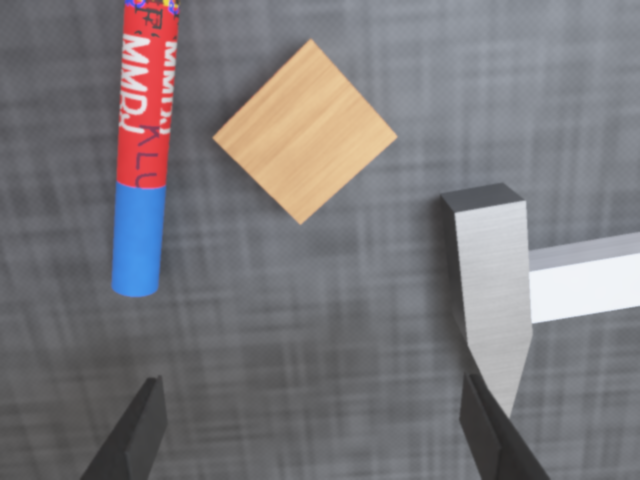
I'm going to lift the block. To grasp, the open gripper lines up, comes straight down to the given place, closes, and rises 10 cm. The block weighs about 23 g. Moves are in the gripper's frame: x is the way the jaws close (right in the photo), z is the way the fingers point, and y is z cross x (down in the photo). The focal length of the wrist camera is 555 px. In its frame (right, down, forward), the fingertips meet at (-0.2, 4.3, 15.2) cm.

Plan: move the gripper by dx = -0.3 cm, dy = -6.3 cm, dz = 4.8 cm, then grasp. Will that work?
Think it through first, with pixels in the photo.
Open fingertips: (171, 134) and (429, 133)
Their height above the table: 1.8 cm
Way in: clear.
The fingers overlap it by 0.6 cm from their tips.
Width at the pads: 5.5 cm
Once gripped, the pads press on it head-on.
Weight: about 23 g
Center of mass: (305, 130), 0.0 cm horizontally from the middle of where it's gripped
The pads can hold that.
Answer: Yes.

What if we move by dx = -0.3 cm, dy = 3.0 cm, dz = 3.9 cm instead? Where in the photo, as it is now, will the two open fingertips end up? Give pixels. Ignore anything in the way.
(191, 401) and (416, 398)
